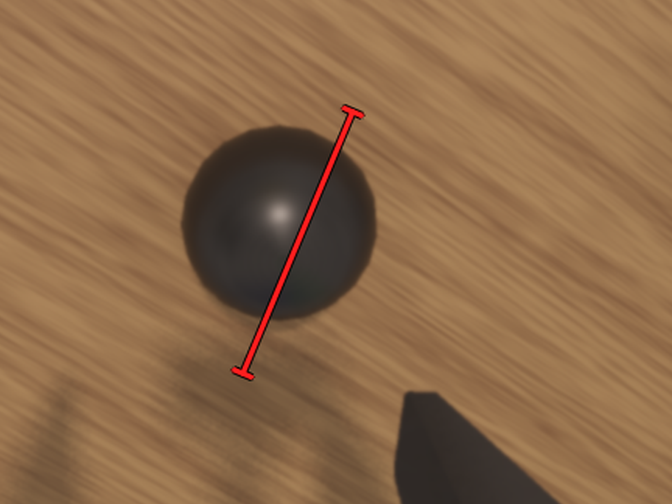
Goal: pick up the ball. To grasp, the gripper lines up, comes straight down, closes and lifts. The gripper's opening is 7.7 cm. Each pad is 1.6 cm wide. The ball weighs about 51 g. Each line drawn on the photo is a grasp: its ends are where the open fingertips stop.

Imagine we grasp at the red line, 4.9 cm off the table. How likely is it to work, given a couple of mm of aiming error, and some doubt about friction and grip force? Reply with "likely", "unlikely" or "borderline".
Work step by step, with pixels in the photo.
Open fingertips: [242, 373] and [352, 111]
Way in: clear.
The fingers overlap it by 0.6 cm from their tips.
They meet a corner or a slope.
That's too steep for friction to hold.
Answer: unlikely
